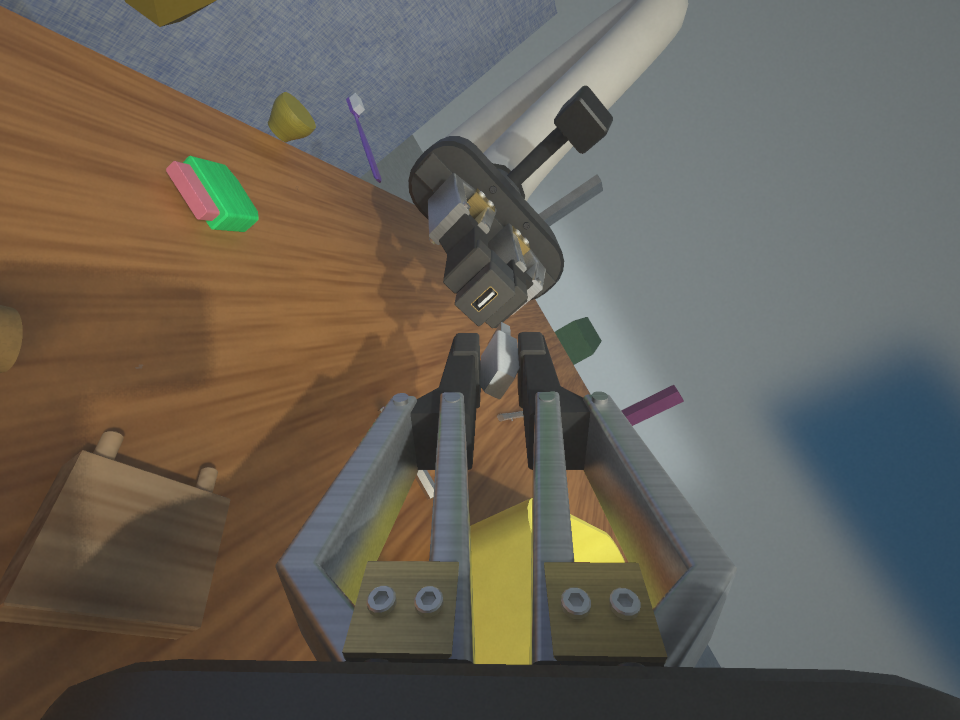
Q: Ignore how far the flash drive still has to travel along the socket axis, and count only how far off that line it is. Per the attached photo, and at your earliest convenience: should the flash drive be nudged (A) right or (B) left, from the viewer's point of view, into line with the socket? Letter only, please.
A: B

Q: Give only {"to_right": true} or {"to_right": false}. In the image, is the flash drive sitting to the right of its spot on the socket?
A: {"to_right": true}

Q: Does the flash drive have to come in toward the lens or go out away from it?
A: in

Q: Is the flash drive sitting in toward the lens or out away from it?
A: out

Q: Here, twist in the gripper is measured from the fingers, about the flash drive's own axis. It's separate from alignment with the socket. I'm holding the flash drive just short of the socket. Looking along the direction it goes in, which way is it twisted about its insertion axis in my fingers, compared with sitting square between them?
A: Clockwise

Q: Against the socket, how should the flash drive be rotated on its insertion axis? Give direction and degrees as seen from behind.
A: Clockwise 17°

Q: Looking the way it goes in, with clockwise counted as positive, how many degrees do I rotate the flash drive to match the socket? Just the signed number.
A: +17

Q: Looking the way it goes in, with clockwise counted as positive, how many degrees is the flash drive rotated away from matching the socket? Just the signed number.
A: -17
